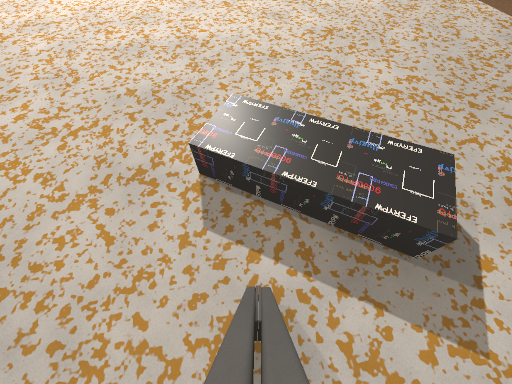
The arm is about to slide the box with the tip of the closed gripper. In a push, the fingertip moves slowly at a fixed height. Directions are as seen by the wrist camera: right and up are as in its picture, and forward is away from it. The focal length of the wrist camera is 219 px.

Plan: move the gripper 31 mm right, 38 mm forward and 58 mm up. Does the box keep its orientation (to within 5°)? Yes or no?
Yes

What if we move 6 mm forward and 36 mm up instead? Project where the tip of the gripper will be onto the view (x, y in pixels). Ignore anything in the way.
(258, 220)

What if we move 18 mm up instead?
(258, 258)
